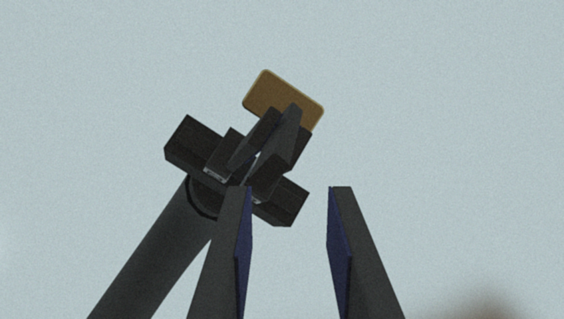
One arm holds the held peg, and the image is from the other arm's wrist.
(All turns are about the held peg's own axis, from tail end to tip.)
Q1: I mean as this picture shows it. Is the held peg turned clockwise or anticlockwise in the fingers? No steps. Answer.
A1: clockwise
